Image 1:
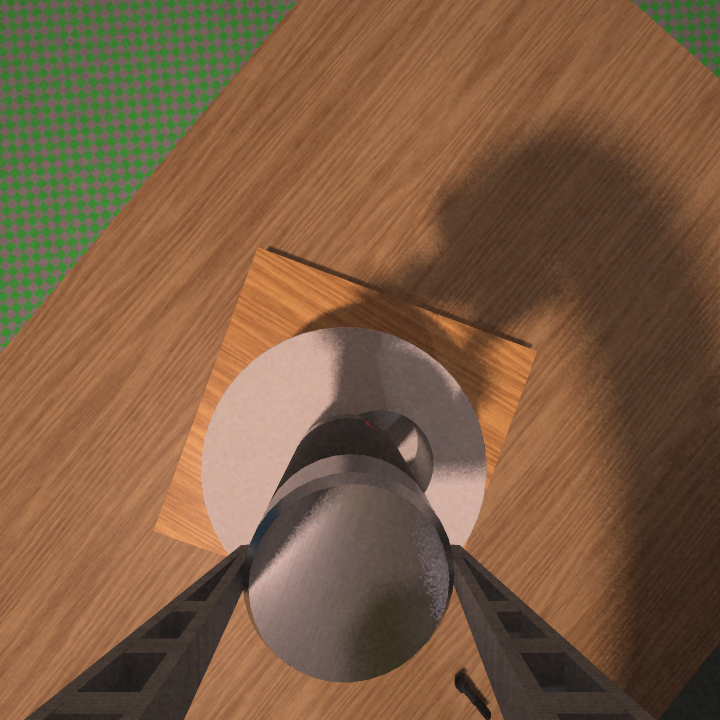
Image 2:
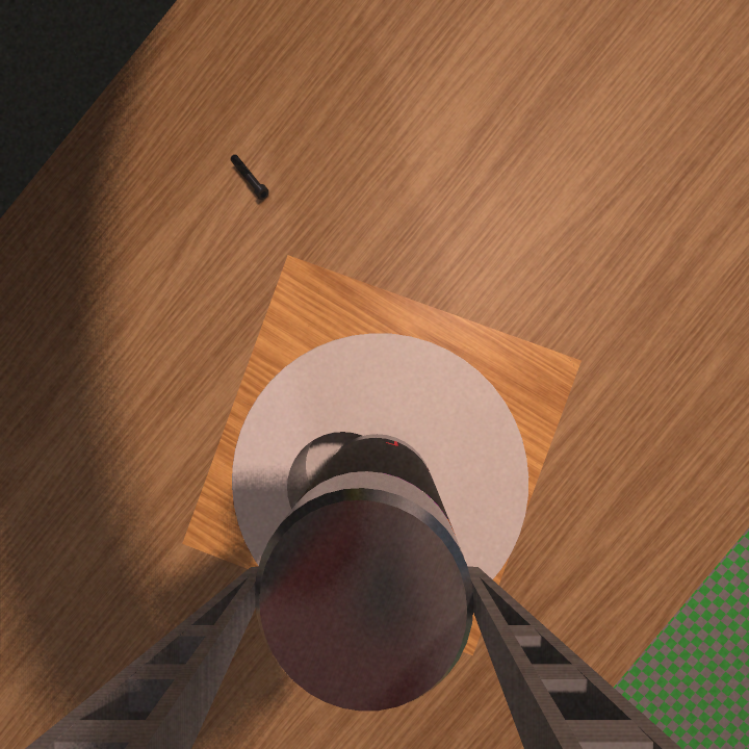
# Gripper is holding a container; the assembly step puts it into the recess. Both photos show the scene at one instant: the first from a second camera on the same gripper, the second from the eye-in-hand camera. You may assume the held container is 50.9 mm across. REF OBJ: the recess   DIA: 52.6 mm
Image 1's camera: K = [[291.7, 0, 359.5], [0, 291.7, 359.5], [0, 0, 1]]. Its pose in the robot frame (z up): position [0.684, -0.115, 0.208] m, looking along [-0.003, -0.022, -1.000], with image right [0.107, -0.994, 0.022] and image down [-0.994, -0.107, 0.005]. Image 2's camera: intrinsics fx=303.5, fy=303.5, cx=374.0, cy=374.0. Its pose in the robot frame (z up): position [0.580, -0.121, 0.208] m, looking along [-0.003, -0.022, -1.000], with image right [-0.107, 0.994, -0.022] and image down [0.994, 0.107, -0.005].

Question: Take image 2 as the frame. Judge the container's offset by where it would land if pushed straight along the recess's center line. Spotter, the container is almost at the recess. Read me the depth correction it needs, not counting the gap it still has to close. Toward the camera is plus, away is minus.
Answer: -3.4 mm
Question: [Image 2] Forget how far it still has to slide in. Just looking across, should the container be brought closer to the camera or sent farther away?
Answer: farther away
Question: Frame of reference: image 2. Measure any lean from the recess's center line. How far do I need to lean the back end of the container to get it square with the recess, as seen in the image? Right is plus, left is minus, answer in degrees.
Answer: 2°
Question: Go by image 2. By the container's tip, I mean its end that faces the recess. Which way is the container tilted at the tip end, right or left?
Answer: Right
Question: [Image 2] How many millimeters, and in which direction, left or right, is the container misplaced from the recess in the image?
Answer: 15.9 mm, right
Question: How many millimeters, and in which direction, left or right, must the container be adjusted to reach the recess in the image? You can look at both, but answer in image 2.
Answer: 15.9 mm, left
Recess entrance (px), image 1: [380, 463]
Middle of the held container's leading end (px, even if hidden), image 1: [346, 465]
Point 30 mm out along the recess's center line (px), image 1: [387, 491]
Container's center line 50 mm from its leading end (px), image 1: [348, 525]
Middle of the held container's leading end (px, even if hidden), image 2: [377, 488]
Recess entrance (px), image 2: [342, 487]
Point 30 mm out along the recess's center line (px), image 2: [332, 517]
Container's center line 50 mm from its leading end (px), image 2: [369, 547]
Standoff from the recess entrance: 1.1 mm
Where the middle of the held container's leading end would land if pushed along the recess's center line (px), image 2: [377, 487]
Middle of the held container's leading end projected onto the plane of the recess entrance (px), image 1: [346, 464]
